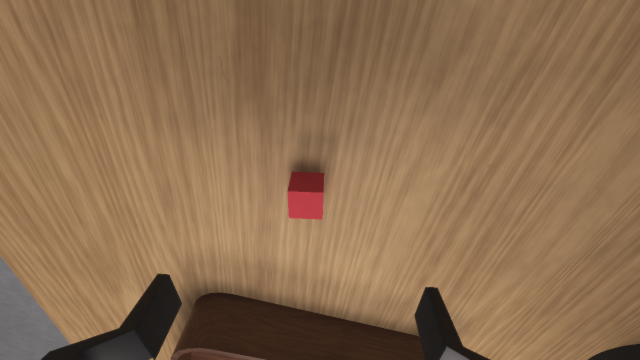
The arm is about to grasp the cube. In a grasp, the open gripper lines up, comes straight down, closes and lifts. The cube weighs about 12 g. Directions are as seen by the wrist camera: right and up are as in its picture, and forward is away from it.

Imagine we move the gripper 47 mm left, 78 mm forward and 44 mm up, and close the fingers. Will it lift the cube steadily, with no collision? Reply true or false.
false
